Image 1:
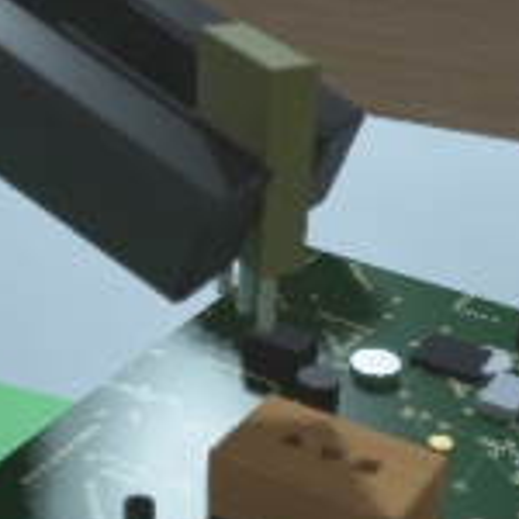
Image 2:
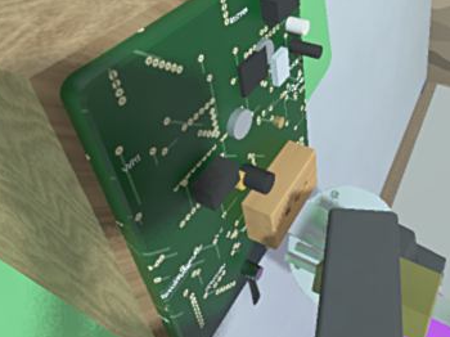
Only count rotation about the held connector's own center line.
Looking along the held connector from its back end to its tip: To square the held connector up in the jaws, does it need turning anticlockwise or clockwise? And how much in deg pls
29° anticlockwise

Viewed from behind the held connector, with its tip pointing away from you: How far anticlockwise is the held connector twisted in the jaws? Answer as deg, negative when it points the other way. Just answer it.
-29

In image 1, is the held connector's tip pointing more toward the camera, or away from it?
away

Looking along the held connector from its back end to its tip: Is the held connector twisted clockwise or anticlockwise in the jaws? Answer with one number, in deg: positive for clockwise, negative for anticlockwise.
29
